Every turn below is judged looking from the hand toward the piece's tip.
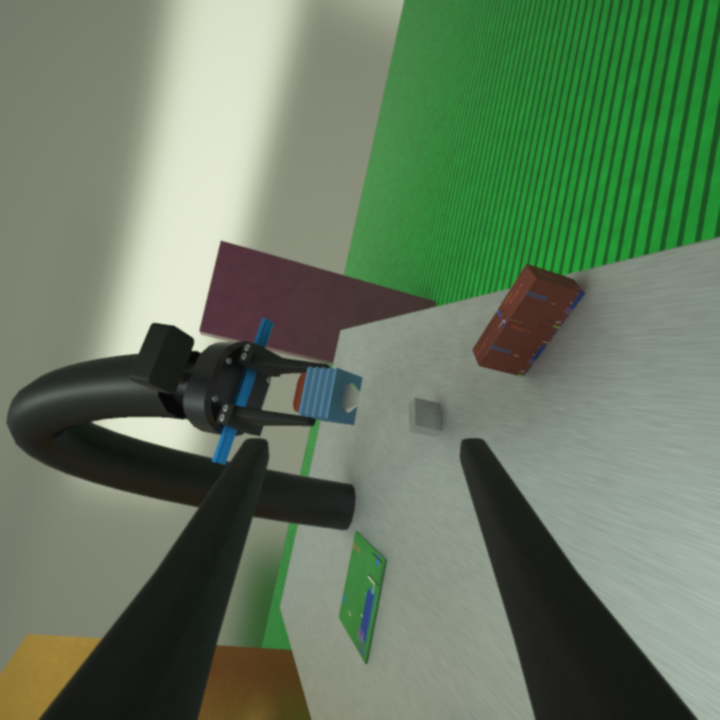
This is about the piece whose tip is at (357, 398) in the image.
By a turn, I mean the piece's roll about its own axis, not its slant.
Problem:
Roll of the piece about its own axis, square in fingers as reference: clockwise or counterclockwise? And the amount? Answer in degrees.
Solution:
clockwise, 8°

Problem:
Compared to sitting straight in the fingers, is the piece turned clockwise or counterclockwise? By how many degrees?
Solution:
clockwise, 8°
